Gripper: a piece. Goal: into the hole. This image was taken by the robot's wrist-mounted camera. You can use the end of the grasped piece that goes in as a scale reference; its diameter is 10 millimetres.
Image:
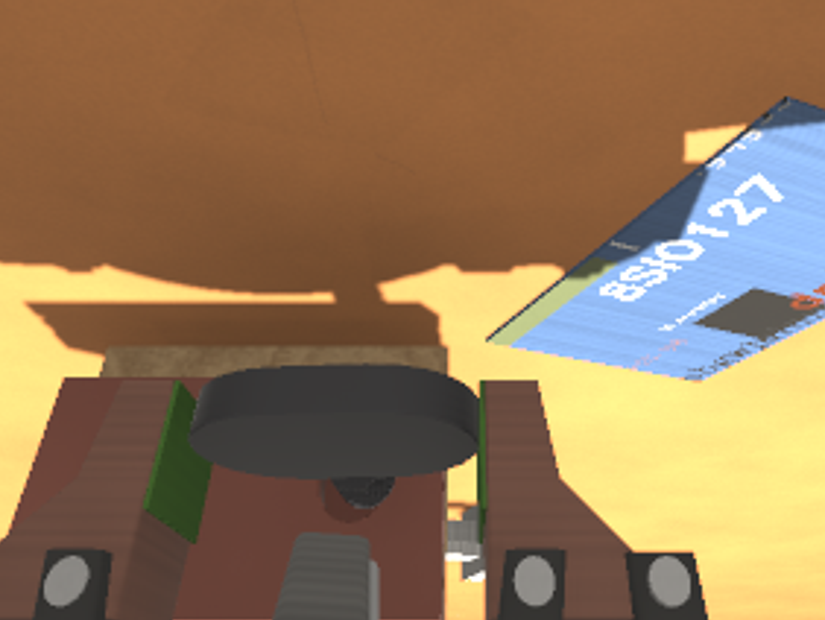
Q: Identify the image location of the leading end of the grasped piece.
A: [367, 476]
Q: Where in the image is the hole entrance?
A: [352, 481]
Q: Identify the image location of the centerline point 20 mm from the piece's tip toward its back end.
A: [343, 436]
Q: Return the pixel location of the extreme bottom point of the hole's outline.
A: [348, 519]
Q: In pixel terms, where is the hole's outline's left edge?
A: [319, 481]
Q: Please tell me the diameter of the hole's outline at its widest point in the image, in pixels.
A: 75
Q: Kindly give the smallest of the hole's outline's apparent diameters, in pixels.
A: 64
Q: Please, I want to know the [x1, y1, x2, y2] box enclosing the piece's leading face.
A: [339, 445, 396, 509]
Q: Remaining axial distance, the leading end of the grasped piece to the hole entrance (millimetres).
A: Hard to tell from nearly end-on: roughly 0 to 14 mm. A look from the side would help.
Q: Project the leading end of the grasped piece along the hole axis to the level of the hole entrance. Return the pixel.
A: [369, 479]
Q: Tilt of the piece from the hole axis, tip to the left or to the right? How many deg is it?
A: 5 deg right
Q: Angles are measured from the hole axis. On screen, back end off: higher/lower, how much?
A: Higher, 2°
